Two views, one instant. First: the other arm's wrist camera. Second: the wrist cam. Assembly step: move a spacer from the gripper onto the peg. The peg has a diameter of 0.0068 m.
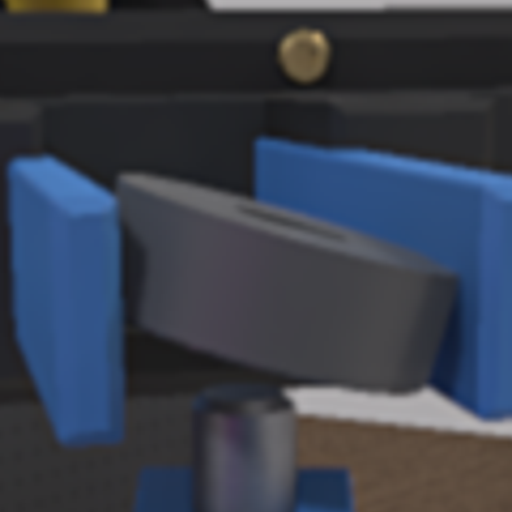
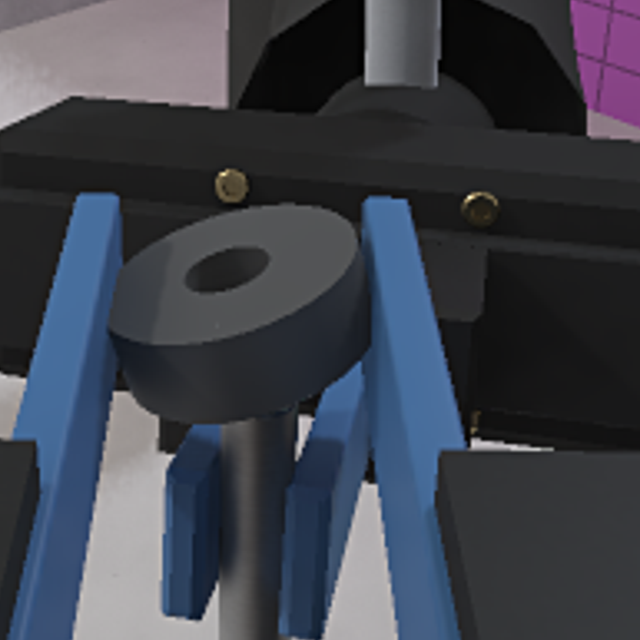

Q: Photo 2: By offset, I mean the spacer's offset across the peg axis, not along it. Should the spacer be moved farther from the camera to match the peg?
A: No
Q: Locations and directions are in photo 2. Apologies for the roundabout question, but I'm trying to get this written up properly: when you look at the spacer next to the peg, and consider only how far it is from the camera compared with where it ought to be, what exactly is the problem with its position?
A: It's too far from the camera
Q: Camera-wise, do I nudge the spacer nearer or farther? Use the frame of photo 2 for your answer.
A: nearer
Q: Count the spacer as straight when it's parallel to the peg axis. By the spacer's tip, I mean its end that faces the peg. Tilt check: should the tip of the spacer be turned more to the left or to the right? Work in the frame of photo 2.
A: left
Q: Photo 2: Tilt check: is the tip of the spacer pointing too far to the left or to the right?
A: right
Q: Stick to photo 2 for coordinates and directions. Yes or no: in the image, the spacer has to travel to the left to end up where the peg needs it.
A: No
